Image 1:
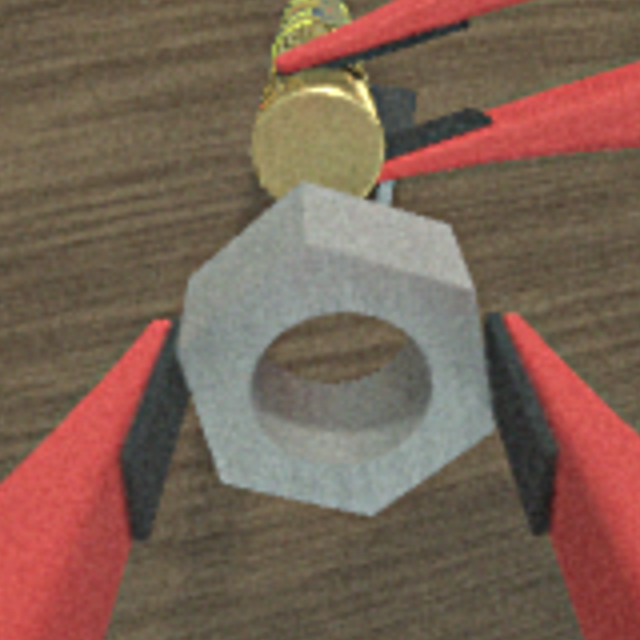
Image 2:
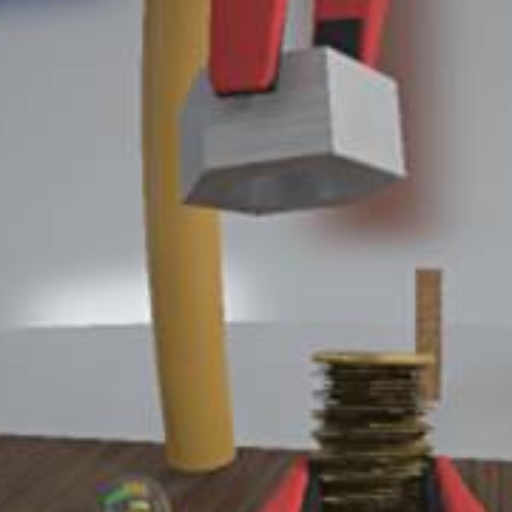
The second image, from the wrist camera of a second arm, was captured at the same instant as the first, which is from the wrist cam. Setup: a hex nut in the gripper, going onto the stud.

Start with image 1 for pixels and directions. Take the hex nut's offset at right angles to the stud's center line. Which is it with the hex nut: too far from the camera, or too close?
Too far from the camera, 17 mm.

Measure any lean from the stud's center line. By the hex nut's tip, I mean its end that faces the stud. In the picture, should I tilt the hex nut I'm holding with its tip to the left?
No

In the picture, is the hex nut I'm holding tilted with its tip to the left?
Yes

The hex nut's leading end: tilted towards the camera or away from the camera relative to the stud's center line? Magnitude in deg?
5° towards

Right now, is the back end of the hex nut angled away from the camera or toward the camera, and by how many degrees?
Away from the camera, 5 degrees
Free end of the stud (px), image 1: [318, 152]
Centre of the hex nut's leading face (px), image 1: [333, 315]
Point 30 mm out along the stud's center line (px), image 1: [319, 205]
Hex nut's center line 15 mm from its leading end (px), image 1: [339, 370]
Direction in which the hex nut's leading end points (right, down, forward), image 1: [-0.08, -0.50, 0.86]
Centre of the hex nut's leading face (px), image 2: [290, 189]
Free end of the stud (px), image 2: [373, 353]
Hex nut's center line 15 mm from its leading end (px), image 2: [285, 118]
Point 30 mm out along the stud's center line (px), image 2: [376, 196]
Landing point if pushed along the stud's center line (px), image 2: [286, 352]
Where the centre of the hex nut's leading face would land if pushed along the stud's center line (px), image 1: [329, 242]

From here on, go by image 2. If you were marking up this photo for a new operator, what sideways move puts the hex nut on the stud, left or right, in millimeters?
Right, 16 mm

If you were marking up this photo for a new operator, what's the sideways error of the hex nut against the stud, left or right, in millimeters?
Left, 16 mm

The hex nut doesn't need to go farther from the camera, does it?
No, it doesn't.

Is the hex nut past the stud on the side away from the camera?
Yes
